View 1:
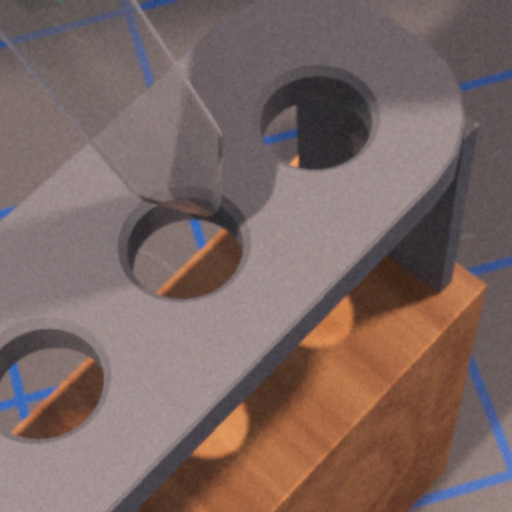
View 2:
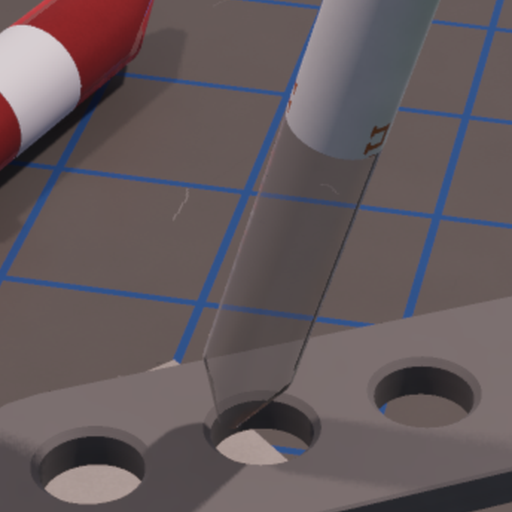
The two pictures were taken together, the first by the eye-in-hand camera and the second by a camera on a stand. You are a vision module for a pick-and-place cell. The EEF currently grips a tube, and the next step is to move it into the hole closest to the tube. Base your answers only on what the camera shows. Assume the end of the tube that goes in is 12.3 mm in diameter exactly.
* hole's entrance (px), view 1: [184, 243]
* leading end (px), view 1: [208, 204]
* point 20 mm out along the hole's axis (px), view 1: [163, 145]
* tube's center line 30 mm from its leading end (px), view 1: [96, 54]
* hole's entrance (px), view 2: [262, 426]
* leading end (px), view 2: [228, 420]
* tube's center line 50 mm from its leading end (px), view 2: [329, 142]
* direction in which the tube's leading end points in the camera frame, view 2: [-0.32, 0.66, 0.68]
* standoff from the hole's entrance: 2.6 mm
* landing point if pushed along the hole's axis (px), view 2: [229, 435]
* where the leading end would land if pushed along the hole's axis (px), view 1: [210, 216]
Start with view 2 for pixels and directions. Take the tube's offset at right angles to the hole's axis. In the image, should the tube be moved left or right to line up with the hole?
Right
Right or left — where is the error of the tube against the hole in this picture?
Left
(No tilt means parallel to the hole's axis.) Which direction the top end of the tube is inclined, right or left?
It is inclined to the right.
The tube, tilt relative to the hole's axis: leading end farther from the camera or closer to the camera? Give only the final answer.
farther
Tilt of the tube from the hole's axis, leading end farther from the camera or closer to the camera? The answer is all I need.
farther
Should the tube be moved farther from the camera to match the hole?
Yes
